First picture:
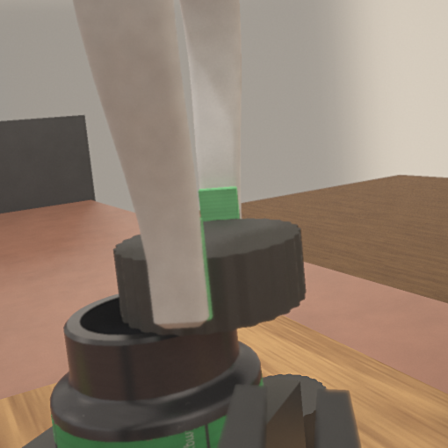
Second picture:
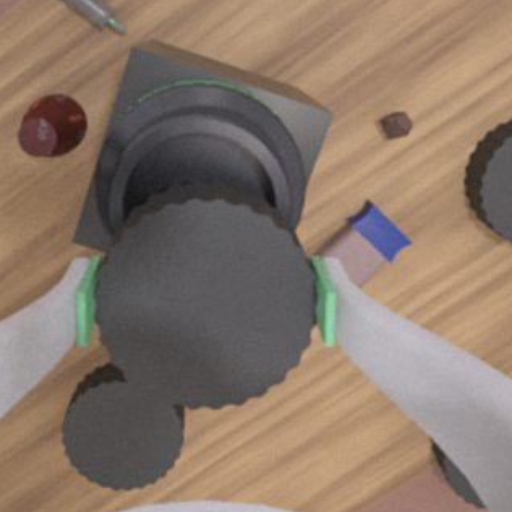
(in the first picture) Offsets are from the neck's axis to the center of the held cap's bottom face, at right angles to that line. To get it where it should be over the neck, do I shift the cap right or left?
left
